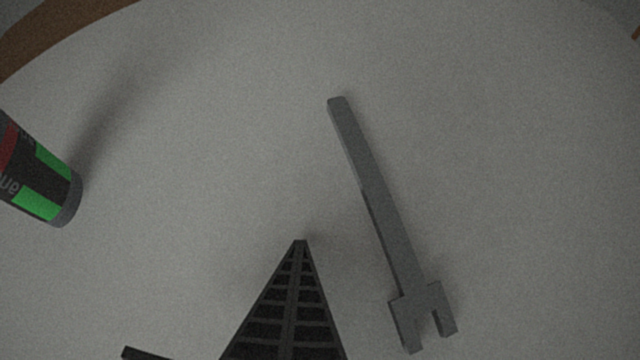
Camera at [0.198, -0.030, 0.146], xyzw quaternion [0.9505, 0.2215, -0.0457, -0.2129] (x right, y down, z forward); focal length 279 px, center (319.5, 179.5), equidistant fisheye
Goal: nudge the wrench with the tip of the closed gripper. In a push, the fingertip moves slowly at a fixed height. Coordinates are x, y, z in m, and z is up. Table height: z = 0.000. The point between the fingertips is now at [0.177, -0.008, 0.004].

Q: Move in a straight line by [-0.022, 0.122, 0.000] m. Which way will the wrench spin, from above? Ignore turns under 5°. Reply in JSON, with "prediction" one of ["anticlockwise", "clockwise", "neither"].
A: {"prediction": "clockwise"}
